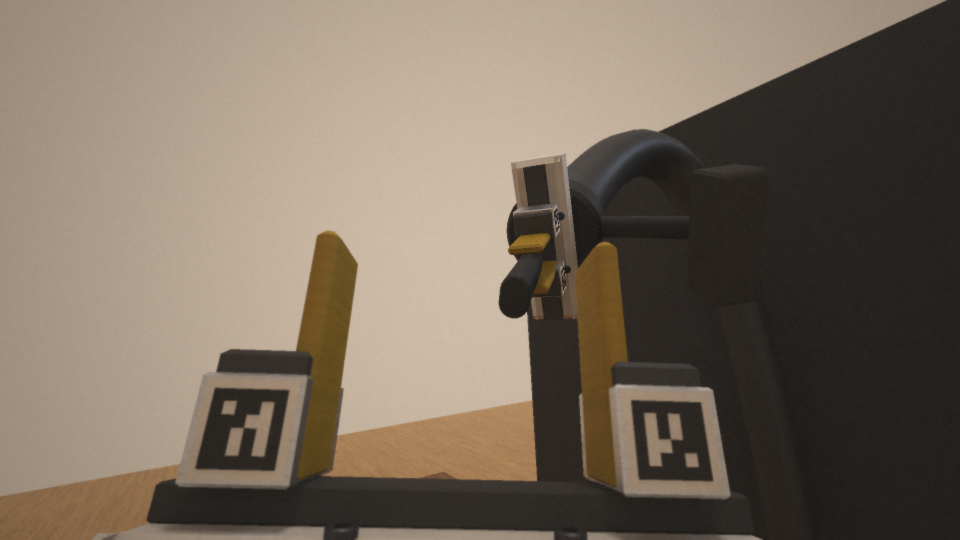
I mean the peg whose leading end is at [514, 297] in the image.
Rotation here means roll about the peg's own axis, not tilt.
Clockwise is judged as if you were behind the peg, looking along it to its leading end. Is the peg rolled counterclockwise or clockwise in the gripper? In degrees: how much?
counterclockwise, 14°

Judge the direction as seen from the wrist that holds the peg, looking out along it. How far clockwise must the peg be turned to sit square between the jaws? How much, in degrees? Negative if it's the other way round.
14

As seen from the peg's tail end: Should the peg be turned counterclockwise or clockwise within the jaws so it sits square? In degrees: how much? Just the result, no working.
clockwise, 14°
